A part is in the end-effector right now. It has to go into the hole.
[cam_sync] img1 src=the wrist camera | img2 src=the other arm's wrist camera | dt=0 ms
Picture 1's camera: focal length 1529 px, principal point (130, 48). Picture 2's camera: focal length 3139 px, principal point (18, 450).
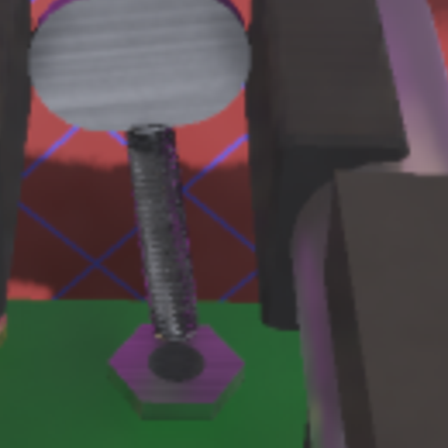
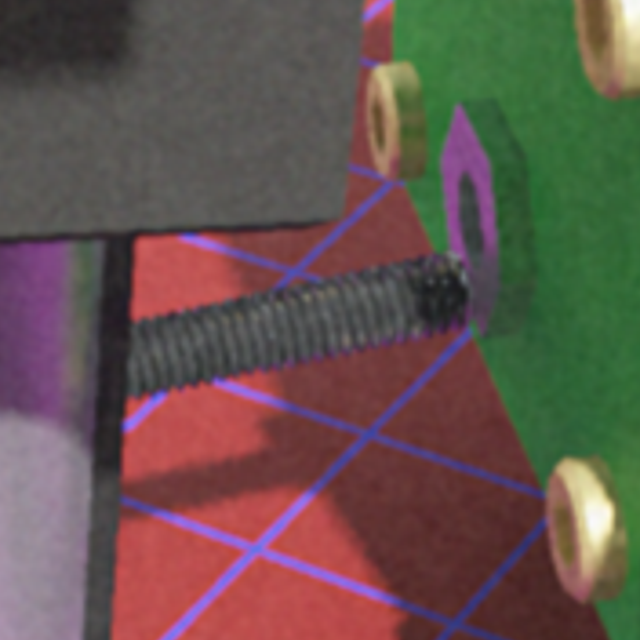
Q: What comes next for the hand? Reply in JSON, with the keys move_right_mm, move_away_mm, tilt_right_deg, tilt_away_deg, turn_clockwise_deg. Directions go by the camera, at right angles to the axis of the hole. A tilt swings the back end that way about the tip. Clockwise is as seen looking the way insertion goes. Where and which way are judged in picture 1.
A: {"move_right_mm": 0.2, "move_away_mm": -3.8, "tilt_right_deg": 8, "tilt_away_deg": 0, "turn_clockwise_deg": 0}
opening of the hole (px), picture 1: (176, 362)
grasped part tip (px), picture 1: (175, 328)
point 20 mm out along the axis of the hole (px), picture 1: (185, 153)
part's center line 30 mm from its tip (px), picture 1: (133, 6)
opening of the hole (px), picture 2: (470, 220)
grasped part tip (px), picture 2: (459, 289)
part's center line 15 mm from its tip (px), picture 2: (156, 355)
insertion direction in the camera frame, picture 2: [0.99, -0.13, 0.08]
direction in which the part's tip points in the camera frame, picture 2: [0.96, -0.21, 0.18]
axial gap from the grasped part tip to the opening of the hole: 0 mm
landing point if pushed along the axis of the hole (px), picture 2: (467, 288)
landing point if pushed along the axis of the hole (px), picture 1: (175, 332)

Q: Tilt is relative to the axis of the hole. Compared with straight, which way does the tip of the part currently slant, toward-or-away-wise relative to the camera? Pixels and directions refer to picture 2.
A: Away from the camera

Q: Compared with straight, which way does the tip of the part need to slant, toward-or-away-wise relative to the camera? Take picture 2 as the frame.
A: Toward the camera
